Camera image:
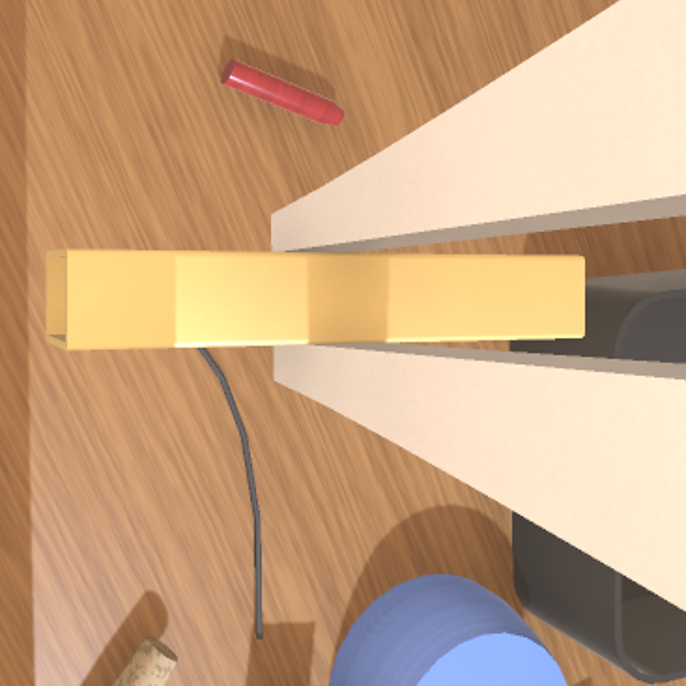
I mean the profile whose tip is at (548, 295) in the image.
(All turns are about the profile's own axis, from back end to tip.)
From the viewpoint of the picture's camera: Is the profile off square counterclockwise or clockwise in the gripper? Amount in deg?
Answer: clockwise, 3°
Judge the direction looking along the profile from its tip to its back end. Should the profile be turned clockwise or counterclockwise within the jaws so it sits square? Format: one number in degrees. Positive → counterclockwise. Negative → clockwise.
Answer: -3
